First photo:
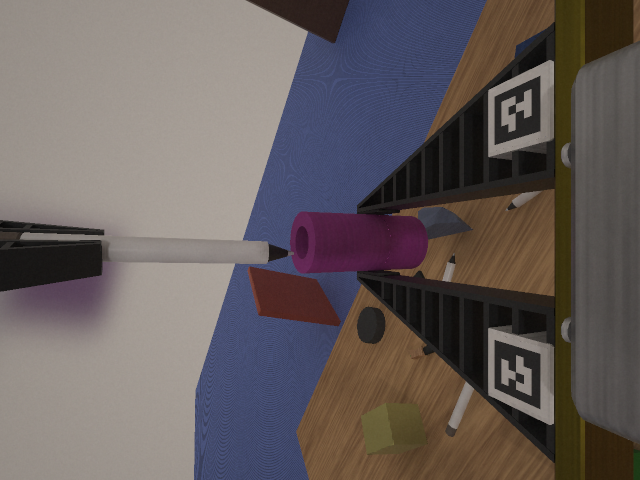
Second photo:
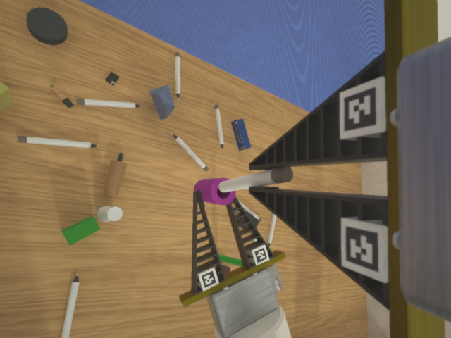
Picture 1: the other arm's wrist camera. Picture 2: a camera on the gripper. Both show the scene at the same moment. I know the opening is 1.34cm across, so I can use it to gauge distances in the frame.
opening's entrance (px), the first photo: [301, 242]
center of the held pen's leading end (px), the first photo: [293, 253]
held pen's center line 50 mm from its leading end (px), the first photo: [162, 250]
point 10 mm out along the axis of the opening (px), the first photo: [278, 242]
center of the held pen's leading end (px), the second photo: [218, 187]
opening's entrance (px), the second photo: [223, 191]
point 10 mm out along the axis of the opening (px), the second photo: [228, 191]
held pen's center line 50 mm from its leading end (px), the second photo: [244, 182]
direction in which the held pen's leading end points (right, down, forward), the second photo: [-0.40, 0.14, 0.90]
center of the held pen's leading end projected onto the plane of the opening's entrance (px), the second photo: [217, 187]
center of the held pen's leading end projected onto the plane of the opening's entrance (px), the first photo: [297, 253]
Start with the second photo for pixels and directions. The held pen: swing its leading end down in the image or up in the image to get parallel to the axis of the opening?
up
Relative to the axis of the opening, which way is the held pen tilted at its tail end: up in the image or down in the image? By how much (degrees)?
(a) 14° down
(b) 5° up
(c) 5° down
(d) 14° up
b
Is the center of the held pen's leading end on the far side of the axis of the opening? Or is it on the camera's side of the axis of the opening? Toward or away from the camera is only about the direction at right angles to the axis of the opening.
camera's side
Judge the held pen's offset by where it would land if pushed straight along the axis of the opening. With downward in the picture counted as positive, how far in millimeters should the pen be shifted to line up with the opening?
+3 mm
